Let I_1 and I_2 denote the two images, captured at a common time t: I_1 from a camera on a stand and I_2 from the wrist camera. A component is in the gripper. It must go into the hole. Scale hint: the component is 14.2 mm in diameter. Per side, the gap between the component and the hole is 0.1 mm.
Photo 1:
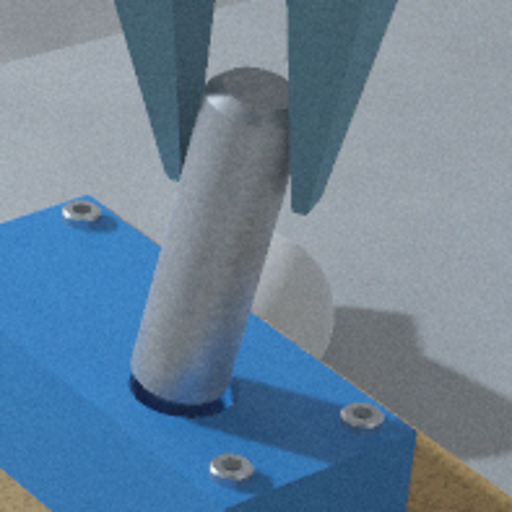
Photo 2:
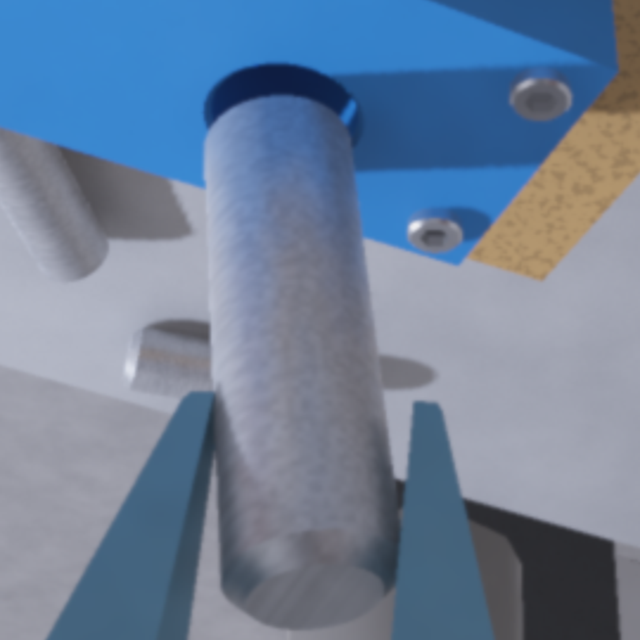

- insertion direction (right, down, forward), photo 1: [-0.03, 0.84, 0.54]
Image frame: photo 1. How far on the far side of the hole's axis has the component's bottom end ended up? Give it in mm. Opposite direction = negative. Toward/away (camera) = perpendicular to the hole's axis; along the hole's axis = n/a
-1
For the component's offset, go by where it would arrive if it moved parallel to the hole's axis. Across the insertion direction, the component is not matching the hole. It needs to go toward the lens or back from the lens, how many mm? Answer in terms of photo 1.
Back from the lens, 1 mm.
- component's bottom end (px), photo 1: (176, 383)
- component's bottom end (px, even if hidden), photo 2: (277, 134)
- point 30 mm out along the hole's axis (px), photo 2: (252, 377)
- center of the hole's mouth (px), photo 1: (184, 386)
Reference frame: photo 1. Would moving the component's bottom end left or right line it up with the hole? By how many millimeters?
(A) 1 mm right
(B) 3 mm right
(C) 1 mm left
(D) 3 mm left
A
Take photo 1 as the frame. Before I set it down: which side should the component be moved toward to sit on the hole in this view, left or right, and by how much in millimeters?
Right, 1 millimeter
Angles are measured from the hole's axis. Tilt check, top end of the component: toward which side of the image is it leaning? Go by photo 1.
Right
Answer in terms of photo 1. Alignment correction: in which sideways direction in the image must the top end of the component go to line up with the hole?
Left
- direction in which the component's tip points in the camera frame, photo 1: [-0.18, 0.80, 0.57]
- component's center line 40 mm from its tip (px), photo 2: (306, 489)
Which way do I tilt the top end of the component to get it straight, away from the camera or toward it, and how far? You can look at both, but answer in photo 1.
Away from the camera, 1.8 degrees
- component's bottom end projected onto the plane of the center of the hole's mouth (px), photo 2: (278, 127)
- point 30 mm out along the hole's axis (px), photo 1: (200, 203)
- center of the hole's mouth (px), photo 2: (284, 119)
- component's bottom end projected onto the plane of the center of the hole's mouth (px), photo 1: (176, 388)
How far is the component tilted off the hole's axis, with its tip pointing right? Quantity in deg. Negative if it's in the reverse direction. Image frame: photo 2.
-8.3
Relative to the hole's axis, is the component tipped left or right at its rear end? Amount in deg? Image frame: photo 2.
right, 8.3°
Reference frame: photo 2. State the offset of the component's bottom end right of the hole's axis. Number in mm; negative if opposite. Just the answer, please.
0
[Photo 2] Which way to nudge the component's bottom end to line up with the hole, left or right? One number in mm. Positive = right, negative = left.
0
